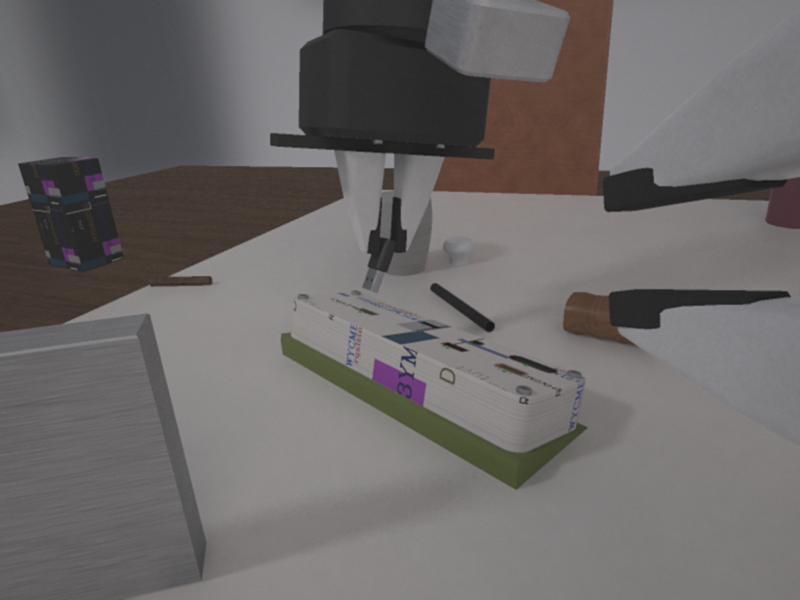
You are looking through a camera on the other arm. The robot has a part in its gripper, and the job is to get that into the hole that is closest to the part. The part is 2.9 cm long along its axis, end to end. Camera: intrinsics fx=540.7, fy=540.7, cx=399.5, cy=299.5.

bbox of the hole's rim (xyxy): [356, 308, 378, 315]
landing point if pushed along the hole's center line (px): (367, 311)
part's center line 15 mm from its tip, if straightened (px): (372, 263)
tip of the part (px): (369, 290)
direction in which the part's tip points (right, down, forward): [-0.33, 0.94, 0.00]
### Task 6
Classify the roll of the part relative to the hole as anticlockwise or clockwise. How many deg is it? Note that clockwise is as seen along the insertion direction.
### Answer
16.7° clockwise
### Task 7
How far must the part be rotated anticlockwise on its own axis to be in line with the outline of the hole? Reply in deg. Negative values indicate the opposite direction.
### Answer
16.7
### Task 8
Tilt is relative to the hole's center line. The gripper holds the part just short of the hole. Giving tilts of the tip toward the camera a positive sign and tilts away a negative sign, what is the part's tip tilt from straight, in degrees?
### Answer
+11.6°
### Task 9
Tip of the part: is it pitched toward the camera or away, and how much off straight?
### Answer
Toward, 11.6°
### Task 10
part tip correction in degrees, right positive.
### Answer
12.3
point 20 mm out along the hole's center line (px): (371, 276)
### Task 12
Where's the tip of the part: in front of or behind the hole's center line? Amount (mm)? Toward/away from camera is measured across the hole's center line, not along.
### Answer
Can't tell exactly from this view: probably between 8.0 mm in front and 2.0 mm behind. A closer look or another angle would help.
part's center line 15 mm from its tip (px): (378, 264)
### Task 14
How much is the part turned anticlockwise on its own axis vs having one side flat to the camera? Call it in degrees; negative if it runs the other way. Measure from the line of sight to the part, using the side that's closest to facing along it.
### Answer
26.7
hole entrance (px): (367, 311)
